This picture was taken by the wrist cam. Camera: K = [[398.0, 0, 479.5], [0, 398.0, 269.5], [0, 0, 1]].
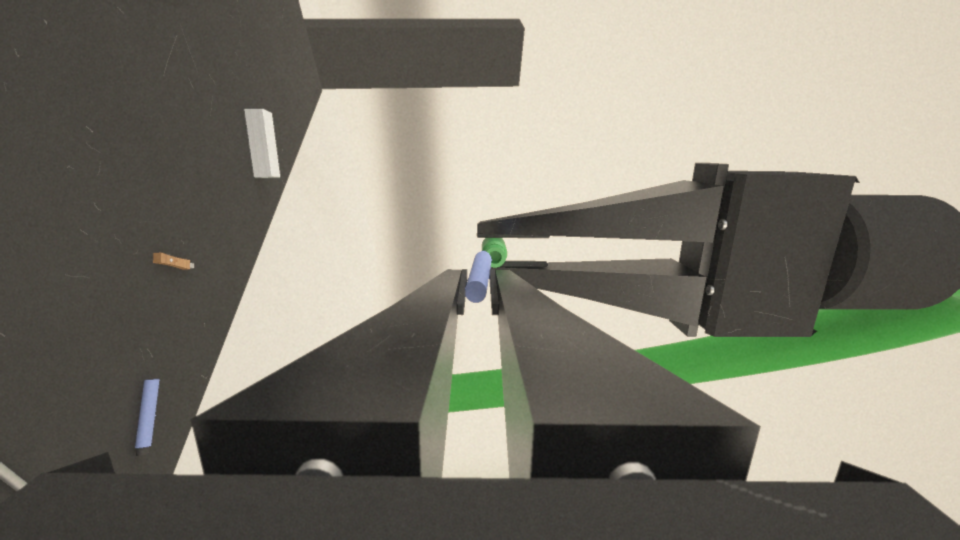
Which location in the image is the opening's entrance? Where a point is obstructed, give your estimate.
(495, 257)

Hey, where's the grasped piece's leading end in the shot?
(483, 257)

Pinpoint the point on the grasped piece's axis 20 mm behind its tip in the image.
(480, 269)

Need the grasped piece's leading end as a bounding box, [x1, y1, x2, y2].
[476, 250, 489, 263]

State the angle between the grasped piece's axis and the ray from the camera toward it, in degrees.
15°

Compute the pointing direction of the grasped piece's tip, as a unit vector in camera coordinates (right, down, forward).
[0.06, -0.29, 0.95]

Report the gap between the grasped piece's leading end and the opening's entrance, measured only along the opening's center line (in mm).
11.6 mm

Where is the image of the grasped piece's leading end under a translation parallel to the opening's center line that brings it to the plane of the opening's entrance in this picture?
(483, 251)

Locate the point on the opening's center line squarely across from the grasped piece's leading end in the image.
(495, 263)

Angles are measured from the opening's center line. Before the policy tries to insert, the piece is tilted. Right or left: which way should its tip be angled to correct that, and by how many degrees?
Left, 4 degrees

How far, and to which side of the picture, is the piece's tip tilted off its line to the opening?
4° to the right

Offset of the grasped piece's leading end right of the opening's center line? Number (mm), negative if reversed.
-5.9

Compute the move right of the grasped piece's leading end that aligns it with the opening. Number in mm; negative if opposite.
5.9

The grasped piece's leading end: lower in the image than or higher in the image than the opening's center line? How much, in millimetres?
higher, 3.3 mm

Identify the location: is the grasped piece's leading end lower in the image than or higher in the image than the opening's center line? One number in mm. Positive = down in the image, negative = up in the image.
-3.3
